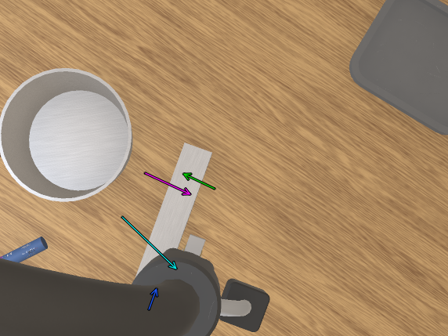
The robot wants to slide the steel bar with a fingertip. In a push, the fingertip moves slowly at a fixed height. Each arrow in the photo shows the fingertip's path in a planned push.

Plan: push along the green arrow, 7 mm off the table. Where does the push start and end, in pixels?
From (214, 188) to (183, 174)

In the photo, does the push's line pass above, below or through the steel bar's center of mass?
Above it

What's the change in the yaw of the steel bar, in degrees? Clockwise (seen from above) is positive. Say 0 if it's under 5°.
-18
